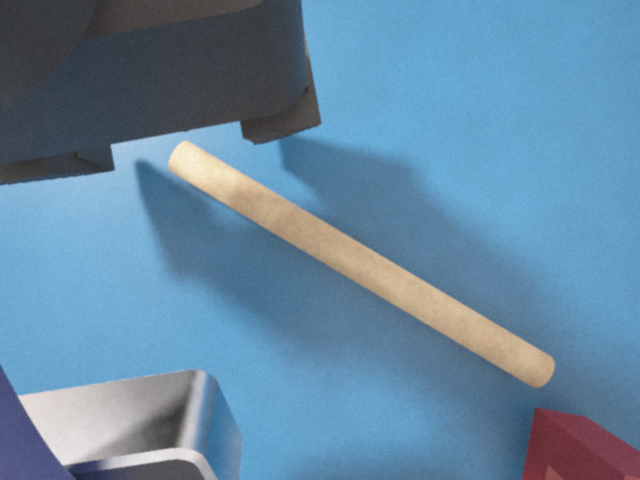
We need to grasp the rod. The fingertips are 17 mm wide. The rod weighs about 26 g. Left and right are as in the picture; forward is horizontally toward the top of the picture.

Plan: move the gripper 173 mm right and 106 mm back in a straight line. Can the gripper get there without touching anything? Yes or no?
Yes
